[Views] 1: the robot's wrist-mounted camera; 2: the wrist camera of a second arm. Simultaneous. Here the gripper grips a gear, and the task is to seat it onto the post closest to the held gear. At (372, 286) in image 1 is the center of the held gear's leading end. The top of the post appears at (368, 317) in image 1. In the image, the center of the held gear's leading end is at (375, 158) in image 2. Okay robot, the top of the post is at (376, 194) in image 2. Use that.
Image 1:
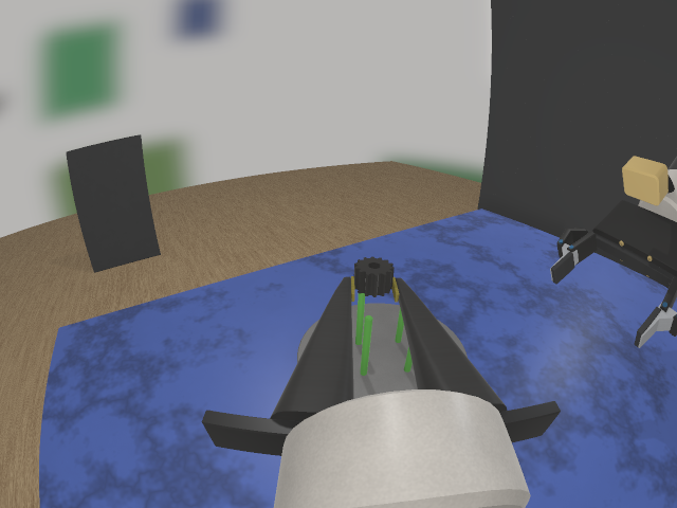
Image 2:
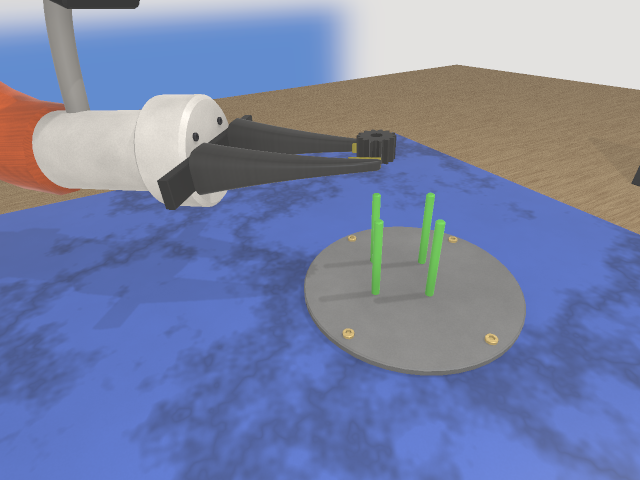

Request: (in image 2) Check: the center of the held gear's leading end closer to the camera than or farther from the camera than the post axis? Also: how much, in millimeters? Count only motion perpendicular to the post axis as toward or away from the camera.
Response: 1 mm closer
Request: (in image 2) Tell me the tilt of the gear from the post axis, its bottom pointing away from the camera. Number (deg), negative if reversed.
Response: 0
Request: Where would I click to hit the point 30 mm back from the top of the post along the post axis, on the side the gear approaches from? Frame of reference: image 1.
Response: (372, 275)
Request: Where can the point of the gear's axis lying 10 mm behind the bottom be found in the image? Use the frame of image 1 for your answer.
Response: (373, 271)
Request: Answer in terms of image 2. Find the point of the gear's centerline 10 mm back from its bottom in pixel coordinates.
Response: (376, 141)
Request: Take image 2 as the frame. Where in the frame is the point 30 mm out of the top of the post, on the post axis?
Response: (378, 147)
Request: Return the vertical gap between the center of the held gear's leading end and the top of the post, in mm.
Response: 24
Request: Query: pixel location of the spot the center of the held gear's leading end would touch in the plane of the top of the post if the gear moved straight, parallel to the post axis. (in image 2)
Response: (374, 194)
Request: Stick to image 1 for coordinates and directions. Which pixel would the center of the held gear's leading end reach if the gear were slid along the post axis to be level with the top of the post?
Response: (370, 318)
